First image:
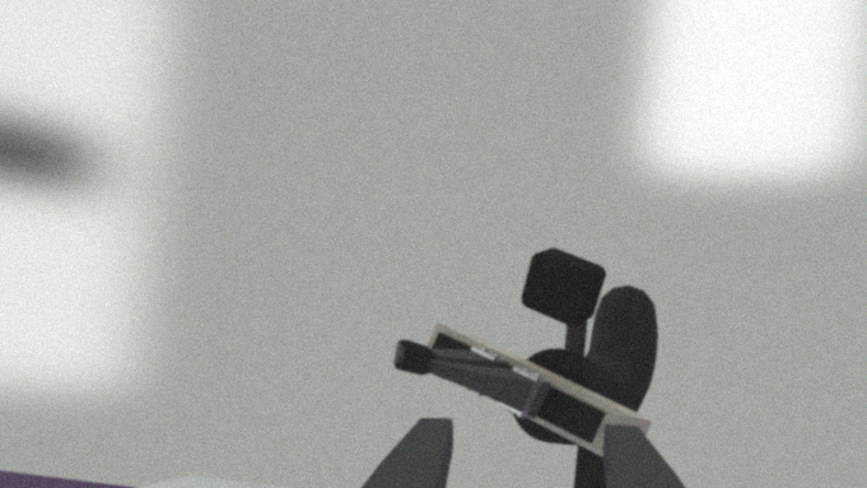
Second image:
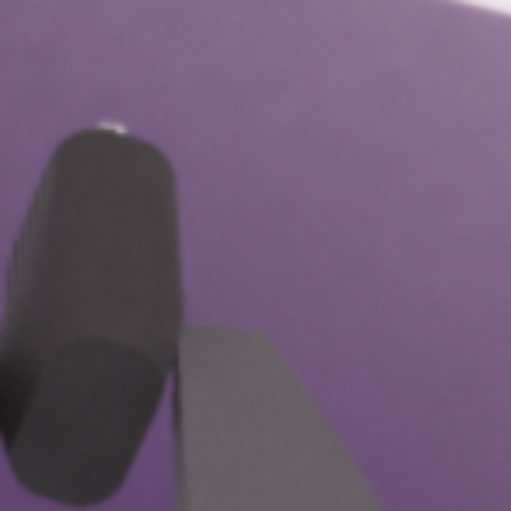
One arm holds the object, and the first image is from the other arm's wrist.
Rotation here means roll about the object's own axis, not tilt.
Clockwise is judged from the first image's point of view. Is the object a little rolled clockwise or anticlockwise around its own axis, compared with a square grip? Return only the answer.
Anticlockwise
